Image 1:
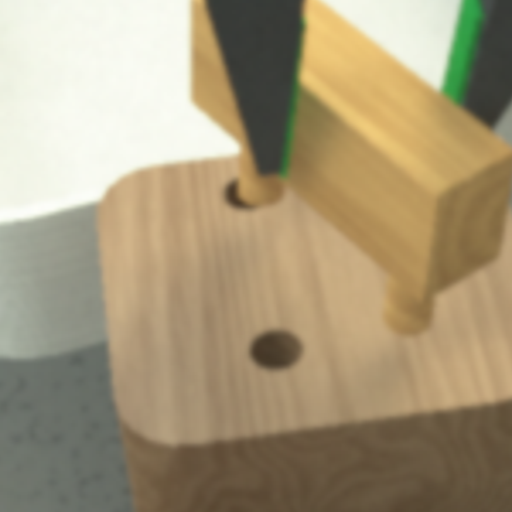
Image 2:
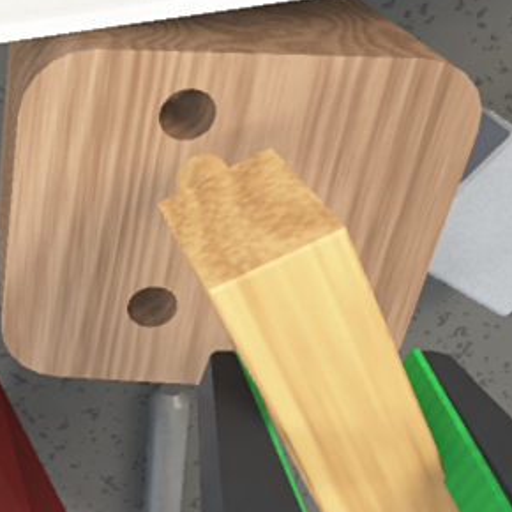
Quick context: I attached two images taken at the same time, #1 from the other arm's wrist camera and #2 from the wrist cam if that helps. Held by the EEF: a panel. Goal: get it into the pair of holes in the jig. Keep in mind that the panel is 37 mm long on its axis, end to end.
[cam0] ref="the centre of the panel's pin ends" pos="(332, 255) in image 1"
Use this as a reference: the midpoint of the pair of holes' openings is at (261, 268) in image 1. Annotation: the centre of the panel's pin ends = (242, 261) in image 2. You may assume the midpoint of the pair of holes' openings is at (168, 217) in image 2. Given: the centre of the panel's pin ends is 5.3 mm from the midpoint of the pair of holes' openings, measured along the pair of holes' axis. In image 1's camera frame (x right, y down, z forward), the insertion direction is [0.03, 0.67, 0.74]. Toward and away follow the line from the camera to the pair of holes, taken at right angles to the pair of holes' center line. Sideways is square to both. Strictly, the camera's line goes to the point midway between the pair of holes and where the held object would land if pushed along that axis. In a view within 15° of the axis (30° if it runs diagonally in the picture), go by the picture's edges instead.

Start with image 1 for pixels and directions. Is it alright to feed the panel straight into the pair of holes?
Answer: No. Swing the panel's rear end 5.2 degrees left, pivoting on its leading end. Roll it 31.6 degrees clockwise, as seen from its rear end. Shift the panel 1.1 cm left and 0.3 cm to the far side. Then slide it straight in.
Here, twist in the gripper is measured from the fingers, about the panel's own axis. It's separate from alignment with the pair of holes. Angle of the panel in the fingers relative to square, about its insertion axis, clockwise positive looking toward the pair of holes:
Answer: -31.6°
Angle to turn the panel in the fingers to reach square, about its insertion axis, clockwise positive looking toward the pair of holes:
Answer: +31.6°
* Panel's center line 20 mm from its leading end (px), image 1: (340, 158)
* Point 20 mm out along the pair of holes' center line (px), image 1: (253, 175)
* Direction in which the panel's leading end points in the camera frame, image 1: [-0.06, 0.68, 0.73]
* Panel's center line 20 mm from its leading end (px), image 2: (295, 339)
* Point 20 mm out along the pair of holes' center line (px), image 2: (196, 286)
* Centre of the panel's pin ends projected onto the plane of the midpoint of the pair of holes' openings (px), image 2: (233, 243)
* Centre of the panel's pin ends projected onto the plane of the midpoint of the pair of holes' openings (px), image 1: (333, 279)
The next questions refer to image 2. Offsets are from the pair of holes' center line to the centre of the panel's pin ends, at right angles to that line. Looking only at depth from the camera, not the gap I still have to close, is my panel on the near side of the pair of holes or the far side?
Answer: It's on the far side.
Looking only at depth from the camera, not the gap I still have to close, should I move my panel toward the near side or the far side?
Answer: Toward the near side.
